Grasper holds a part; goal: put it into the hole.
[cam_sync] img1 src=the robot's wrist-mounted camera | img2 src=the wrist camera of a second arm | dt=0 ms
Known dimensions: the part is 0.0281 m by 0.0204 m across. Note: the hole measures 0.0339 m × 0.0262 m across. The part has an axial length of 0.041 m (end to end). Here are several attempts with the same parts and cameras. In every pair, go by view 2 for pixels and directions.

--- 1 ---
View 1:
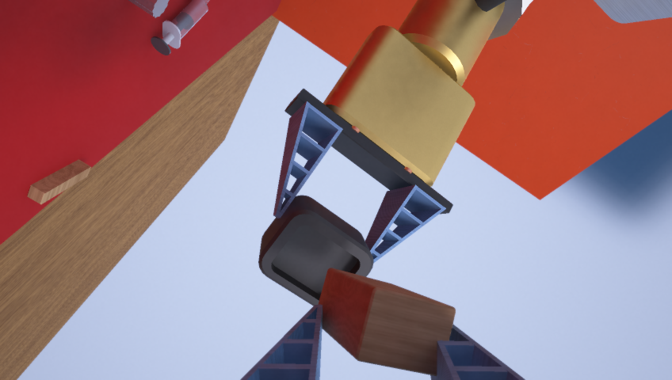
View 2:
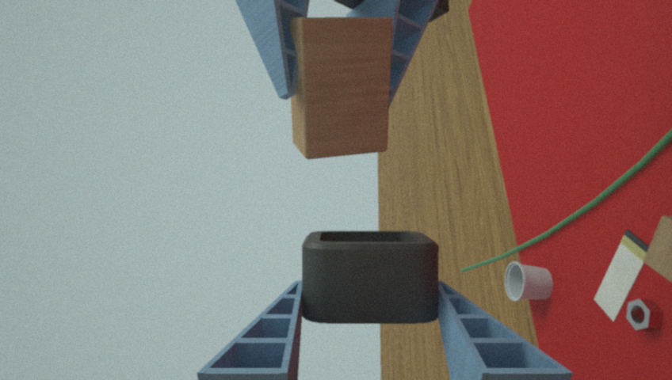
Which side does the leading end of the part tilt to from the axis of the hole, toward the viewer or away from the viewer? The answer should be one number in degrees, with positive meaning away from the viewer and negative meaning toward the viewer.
20

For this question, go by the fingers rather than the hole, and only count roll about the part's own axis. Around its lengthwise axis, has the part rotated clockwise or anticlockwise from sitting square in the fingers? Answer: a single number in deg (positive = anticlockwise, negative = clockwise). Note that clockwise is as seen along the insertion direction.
-16

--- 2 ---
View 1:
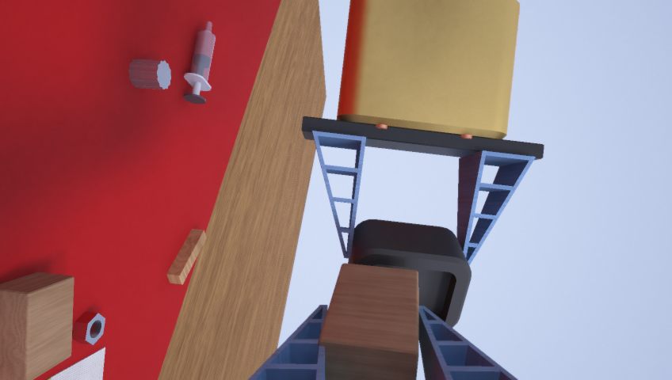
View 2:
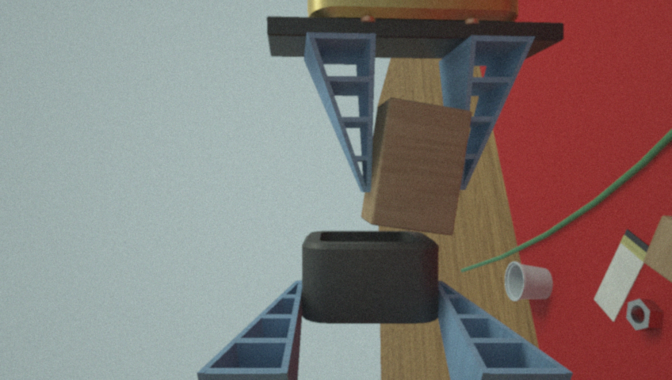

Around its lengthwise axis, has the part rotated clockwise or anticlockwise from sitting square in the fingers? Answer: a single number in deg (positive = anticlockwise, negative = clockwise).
0

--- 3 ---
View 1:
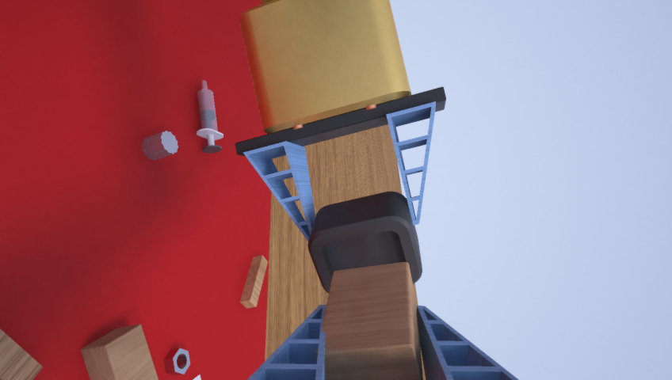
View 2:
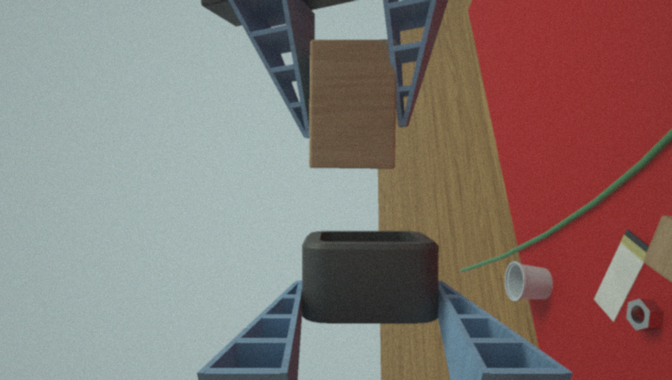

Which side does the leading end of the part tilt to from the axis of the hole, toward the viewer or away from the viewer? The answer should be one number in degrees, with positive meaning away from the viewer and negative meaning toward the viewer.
1

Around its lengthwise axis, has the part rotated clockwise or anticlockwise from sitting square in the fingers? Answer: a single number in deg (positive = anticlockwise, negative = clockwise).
14

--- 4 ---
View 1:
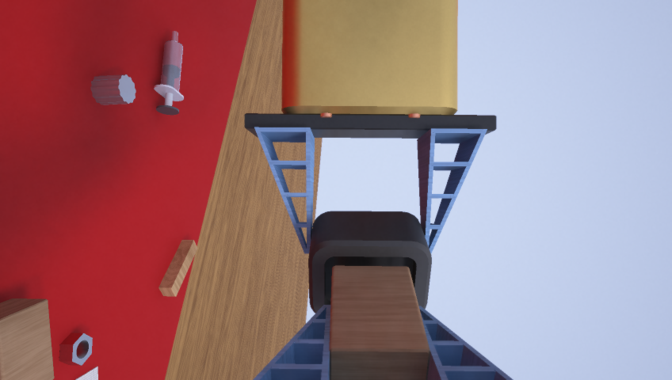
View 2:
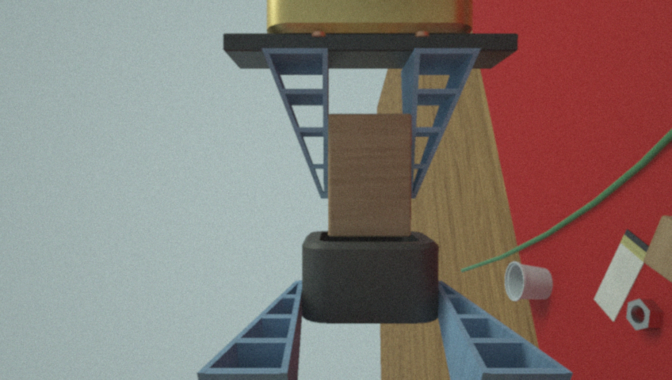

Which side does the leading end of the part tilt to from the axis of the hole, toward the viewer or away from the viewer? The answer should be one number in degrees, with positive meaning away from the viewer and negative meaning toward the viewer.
0

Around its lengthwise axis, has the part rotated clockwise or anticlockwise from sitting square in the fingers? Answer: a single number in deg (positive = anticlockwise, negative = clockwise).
0

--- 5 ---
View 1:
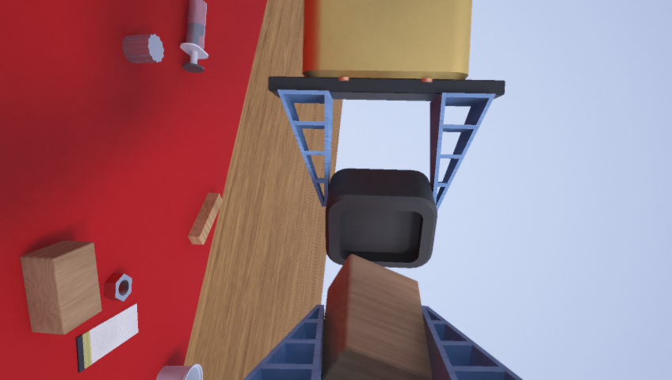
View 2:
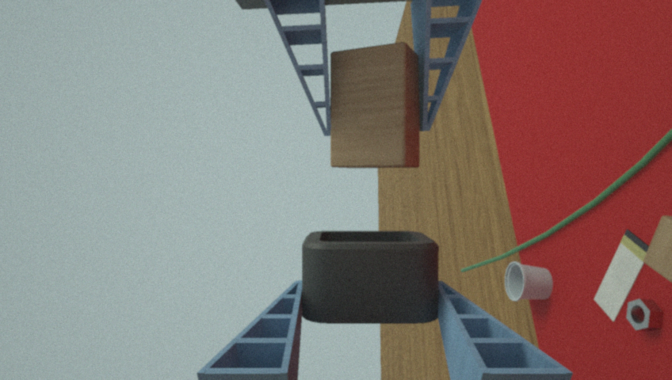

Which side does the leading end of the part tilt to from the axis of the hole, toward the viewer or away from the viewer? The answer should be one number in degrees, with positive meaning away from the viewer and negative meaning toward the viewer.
0

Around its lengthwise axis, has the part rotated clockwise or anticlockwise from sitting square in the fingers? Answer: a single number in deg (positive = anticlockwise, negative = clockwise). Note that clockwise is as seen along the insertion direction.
-25

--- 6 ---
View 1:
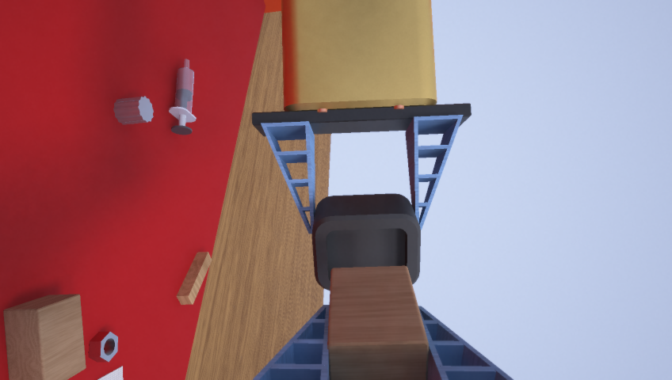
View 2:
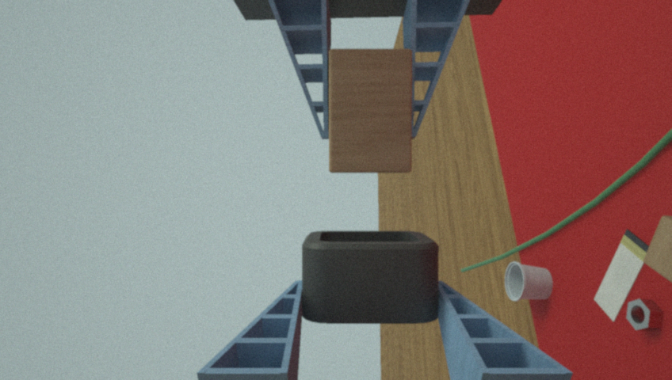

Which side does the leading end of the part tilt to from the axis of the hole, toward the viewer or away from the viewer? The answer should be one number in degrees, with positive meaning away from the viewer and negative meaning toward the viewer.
0

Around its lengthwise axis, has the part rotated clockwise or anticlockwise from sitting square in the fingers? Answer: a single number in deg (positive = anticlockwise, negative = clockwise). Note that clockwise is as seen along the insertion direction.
3
